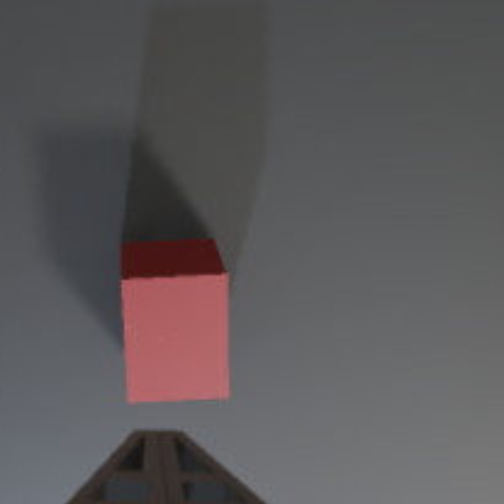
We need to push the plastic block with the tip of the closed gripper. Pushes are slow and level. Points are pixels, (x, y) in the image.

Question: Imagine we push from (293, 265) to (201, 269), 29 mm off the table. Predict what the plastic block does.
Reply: It slides, and turns counterclockwise by about 25° (seen from above).
